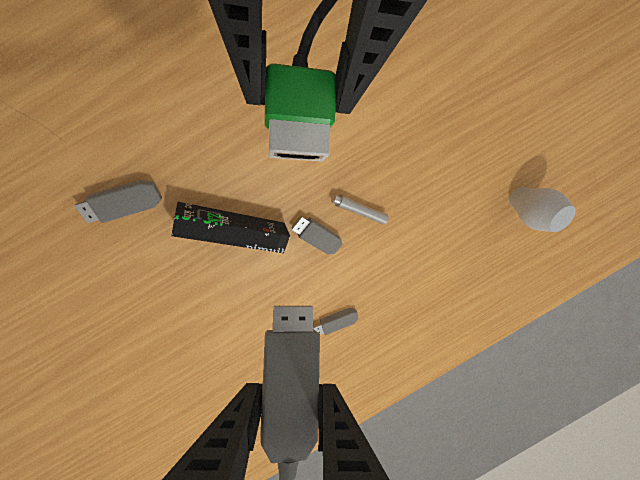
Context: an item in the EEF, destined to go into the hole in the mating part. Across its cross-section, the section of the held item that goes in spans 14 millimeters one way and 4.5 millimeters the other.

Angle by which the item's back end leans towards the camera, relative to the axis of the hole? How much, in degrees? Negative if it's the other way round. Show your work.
If it were straight, the item would be seen about 103° from end-on
It's seen about 94° from end-on
Its back end leans 103 - 94 = 9° nearer to the camera, so its tip points further from the camera
Final answer: 9
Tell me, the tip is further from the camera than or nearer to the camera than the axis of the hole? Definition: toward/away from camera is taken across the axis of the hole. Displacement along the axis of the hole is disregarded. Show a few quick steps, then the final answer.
Tip at x=293, y=305, hole at x=298, y=156
Gap along the axis ≈ 52.7 mm
Pushed straight in, it lands at x=296, y=158
Its miss has a component of 2.3 px further from the camera
Scale that way ≈ 0.67 px/mm
Offset = 2.3 / 0.67 = 3.4 mm
Final answer: Further
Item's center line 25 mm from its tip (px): x=290, y=378
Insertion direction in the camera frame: [0.02, -1.00, -0.03]
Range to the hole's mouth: 11.2 cm
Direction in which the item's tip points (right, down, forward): [0.02, -0.99, 0.14]
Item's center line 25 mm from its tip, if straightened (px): x=291, y=374
